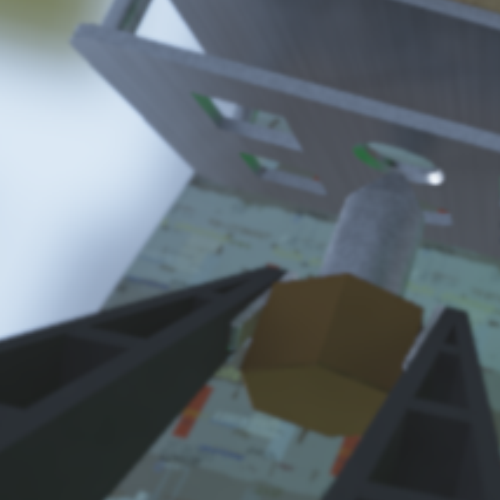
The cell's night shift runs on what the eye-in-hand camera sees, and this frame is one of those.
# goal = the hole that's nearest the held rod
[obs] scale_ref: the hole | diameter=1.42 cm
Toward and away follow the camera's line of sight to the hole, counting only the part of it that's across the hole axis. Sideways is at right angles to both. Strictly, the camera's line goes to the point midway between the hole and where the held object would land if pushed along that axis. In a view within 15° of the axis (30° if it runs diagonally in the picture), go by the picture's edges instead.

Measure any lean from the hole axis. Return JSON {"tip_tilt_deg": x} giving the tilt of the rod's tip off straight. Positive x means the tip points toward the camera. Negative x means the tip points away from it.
{"tip_tilt_deg": -21}

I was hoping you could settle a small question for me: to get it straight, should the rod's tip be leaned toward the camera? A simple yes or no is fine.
Yes
